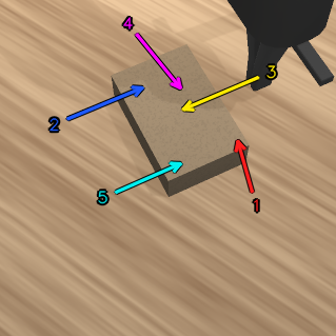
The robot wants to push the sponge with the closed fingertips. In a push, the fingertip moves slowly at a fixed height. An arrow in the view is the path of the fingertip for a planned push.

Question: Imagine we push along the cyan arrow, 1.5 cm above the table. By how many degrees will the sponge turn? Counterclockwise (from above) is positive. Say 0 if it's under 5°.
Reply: 17
